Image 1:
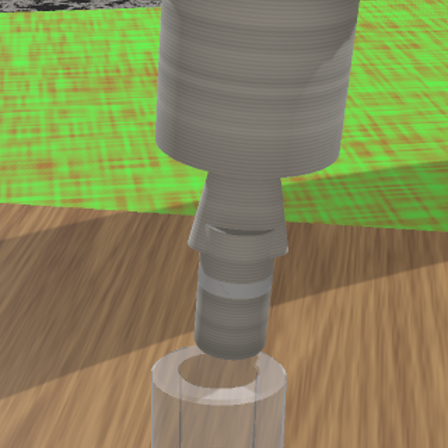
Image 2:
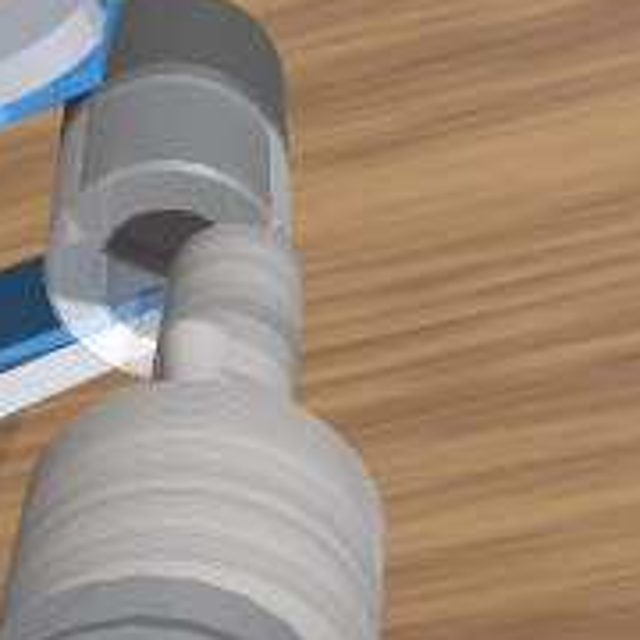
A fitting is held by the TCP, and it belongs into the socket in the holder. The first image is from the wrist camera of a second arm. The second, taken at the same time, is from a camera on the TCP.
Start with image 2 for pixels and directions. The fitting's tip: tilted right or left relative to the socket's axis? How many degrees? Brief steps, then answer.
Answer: Tip at [237, 278]
20 mm back along its center line: [207, 498]
If it were straight, that would be at [238, 467]
The difference has a component of 30.4 px left
At about 20.2 px/mm, that's 30.4 / 20.2 = 1.5 mm
Its rear end leans asin(1.5 / 20) = 4° that way, so its tip points right
So: Right, 4°
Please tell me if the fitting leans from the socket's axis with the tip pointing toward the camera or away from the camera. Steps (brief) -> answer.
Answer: Tip at [237, 278]
20 mm back along its center line: [207, 498]
If it were straight, that would be at [238, 467]
The difference has a component of 32.9 px away from the camera
At about 17.17 px/mm, that's 32.9 / 17.17 = 1.9 mm
Its rear end leans asin(1.9 / 20) = 5° that way, so its tip points toward the camera
So: Toward
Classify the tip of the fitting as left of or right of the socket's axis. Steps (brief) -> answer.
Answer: Tip at [237, 278], socket at [168, 276]
Gap along the axis ≈ 1.5 mm
Pushed straight in, it lands at [237, 265]
Its miss has a component of 68.8 px right
Scale that way ≈ 17.82 px/mm
Offset = 68.8 / 17.82 = 3.9 mm
So: Right
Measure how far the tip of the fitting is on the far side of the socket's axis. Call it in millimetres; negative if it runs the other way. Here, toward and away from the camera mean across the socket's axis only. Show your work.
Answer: Image 2: tip at [237, 278], socket at [168, 276]
Image 1: tip at [229, 342], socket at [218, 370]
Let g be the gap along the axis, d the offset away from image 2's camera, and s the offset to the right in image 2
s ≈ 3.9 mm
In image 2 it looks 0.0 mm out along the axis: 0.47 g + 0.88 d - 0.02 s = 0.0
In image 1 it looks 3.0 mm out along the axis: 0.9 g - 0.19 d + 0.39 s = 3.0
Solving: g = 1.5 mm, d = -0.7 mm
So: -0.7
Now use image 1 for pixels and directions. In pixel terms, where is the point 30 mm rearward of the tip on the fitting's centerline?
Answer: [254, 65]
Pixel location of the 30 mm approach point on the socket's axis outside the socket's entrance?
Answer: [225, 79]
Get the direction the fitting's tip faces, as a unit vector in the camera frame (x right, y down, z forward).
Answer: [-0.07, 0.88, 0.48]
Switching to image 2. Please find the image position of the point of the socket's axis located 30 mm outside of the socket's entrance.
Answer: [156, 574]
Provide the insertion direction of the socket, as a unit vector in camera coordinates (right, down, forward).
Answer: [0.03, -0.47, 0.88]
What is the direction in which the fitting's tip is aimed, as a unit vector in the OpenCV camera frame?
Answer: [0.11, -0.55, 0.83]
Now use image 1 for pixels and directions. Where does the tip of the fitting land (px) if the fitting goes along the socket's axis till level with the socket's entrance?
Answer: [229, 354]
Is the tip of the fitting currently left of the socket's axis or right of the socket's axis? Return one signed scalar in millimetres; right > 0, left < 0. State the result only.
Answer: 1.0
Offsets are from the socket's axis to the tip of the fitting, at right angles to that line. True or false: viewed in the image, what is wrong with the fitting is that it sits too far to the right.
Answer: True
